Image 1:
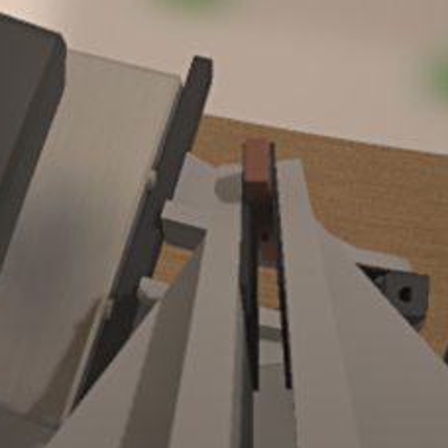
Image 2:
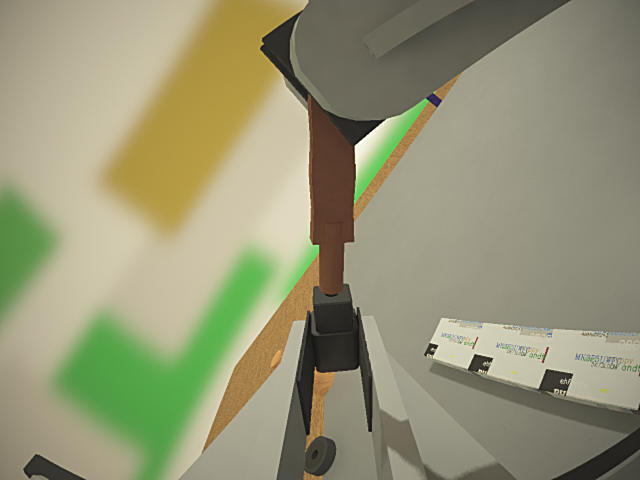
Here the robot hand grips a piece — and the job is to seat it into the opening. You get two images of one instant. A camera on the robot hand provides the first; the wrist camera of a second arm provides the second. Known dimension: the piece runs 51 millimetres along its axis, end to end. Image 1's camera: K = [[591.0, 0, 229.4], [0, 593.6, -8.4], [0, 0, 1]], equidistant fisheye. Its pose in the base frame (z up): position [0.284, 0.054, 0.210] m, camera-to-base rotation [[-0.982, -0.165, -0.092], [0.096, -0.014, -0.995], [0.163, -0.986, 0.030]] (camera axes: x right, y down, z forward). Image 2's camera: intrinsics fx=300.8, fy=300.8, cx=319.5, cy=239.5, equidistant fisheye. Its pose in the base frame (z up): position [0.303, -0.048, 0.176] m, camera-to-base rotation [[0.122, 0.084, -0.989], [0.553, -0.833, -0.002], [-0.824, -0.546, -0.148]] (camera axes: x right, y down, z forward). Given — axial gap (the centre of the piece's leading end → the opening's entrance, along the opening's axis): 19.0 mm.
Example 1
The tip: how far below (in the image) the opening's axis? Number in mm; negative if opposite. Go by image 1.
-6.3
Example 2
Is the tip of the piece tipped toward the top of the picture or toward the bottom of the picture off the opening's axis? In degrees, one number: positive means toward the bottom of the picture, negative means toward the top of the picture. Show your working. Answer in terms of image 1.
Tip at [270, 254]
50 mm back along its center line: [256, 162]
If it were straight, that would be at [263, 133]
The difference has a component of 27.4 px toward the bottom of the picture
At about 7.21 px/mm, that's 27.4 / 7.21 = 3.8 mm
Its back end leans asin(3.8 / 50) = 4° that way, so its tip points toward the top of the picture
Final answer: -4
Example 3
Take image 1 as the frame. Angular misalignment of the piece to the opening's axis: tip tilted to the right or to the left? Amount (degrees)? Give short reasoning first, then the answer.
Tip at [270, 254]
50 mm back along its center line: [256, 162]
If it were straight, that would be at [263, 133]
The difference has a component of 7.8 px to the left
At about 8.19 px/mm, that's 7.8 / 8.19 = 1.0 mm
Its back end leans asin(1.0 / 50) = 1° that way, so its tip points to the right
Final answer: 1° right
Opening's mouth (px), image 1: [406, 294]
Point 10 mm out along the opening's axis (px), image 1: [415, 283]
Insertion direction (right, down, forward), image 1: [0.08, 0.68, 0.73]
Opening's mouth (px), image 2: [331, 293]
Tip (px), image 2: [331, 288]
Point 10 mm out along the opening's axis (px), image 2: [328, 260]
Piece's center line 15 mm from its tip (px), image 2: [331, 192]
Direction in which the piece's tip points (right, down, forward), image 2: [0.01, 0.94, 0.35]
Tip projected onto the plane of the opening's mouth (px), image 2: [338, 374]
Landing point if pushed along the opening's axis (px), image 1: [272, 278]
